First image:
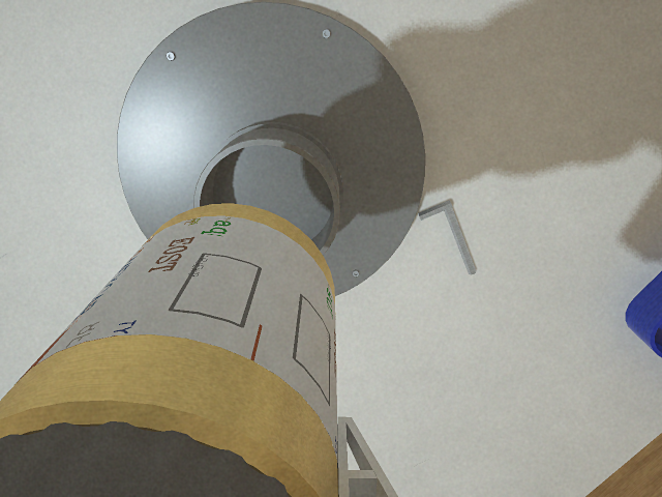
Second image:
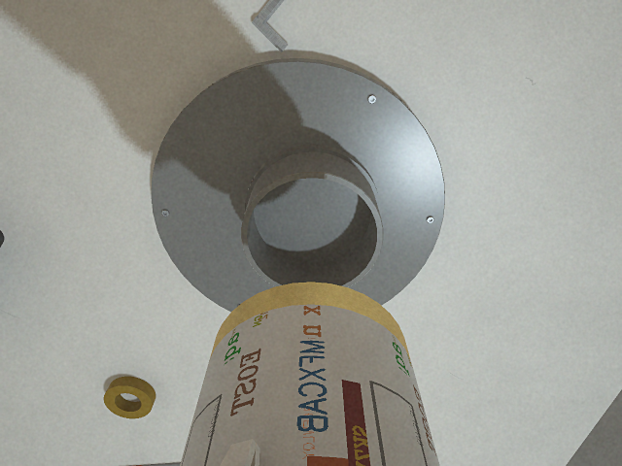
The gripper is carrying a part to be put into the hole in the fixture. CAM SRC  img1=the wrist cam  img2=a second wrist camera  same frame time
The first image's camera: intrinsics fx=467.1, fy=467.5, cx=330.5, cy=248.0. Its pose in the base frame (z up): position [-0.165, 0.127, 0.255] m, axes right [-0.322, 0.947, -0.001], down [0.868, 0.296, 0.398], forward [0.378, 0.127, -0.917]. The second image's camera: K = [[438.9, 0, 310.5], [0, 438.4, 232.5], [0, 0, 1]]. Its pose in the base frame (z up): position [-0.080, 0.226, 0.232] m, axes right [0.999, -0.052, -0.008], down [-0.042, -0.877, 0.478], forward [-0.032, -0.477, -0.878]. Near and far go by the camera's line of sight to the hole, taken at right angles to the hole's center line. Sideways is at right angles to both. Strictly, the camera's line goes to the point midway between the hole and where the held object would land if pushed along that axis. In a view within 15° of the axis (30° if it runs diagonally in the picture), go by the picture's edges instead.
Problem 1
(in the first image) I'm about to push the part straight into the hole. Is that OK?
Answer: Yes. It's lined up and straight, so guide it straight in.
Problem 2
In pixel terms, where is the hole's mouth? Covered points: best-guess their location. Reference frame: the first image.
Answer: [267, 212]
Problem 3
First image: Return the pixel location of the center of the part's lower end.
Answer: [236, 295]
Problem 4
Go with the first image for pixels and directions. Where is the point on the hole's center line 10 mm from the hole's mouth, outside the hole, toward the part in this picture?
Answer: [264, 219]
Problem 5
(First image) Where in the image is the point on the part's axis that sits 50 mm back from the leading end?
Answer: [194, 409]
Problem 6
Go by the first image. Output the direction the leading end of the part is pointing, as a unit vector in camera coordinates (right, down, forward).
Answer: [0.00, -0.41, 0.91]
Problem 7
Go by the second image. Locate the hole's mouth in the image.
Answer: [312, 238]
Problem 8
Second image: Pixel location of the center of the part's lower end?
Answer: [310, 357]
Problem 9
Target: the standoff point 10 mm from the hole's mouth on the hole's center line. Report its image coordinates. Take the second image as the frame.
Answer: [312, 249]
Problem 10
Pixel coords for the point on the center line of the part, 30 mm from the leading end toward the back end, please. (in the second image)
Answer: [309, 438]
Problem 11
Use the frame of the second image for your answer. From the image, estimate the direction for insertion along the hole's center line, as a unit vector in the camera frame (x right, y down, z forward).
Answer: [0.01, -0.48, 0.88]
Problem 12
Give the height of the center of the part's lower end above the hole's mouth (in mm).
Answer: 80 mm
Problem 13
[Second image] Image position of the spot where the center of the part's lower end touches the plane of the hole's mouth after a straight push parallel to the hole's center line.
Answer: [311, 238]
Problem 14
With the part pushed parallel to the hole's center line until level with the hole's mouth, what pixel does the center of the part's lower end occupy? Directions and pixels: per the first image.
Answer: [268, 212]
